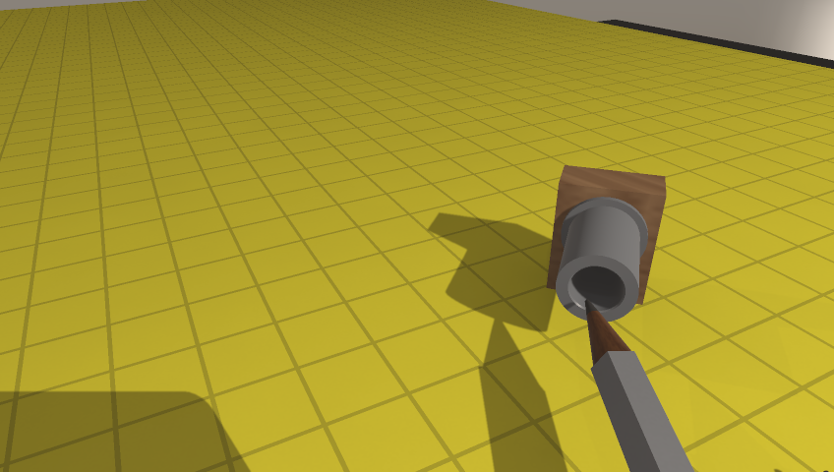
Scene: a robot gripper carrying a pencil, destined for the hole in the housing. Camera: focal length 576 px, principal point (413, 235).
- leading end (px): (587, 301)
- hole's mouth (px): (596, 289)
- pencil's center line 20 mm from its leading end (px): (611, 357)
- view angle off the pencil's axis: 39°
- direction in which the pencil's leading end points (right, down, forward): [0.00, -0.49, 0.87]
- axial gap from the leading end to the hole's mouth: 1.7 mm
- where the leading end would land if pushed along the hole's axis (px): (587, 297)

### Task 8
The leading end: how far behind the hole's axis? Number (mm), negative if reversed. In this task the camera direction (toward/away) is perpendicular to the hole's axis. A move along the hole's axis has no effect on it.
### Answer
2.6

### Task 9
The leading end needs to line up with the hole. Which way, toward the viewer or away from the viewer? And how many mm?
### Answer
2.6 mm toward

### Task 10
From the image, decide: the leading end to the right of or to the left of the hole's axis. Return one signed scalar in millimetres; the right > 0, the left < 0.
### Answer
-1.7

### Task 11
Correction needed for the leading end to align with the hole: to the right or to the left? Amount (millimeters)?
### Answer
1.7 mm right

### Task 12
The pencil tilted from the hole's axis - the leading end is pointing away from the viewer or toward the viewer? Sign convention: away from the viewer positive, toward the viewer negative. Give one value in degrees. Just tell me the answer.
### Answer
-1

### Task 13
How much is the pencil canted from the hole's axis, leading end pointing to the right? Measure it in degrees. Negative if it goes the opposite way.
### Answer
-19

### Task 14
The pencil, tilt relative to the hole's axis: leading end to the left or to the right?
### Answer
left
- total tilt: 19°
